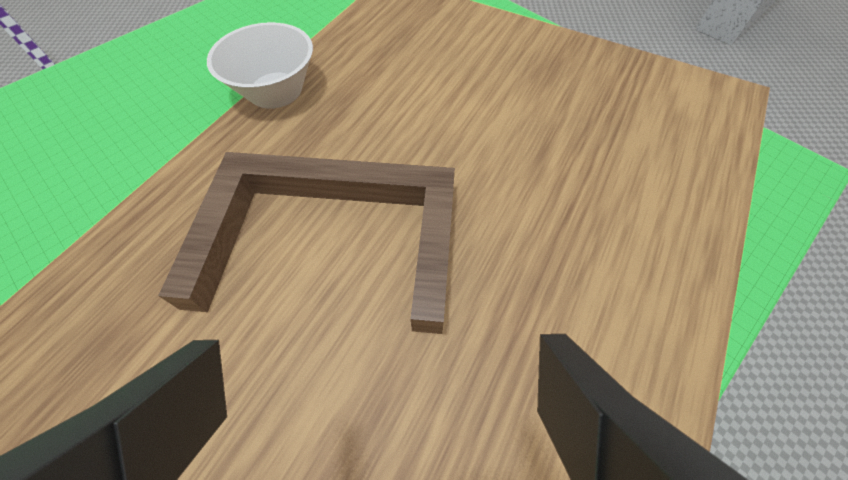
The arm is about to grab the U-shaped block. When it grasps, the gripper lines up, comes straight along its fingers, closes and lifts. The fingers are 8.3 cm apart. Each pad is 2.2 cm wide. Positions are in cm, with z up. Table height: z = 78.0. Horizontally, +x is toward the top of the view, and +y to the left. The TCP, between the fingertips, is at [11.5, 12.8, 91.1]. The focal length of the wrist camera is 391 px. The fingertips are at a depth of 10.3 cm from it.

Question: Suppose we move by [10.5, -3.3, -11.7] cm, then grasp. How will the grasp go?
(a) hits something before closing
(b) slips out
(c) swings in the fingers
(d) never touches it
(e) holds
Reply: e

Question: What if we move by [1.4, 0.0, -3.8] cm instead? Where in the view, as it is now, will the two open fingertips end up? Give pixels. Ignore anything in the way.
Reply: [279, 361] and [507, 357]

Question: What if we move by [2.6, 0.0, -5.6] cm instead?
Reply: [299, 341] and [496, 337]

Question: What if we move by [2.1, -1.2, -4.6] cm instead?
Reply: [319, 347] and [531, 343]
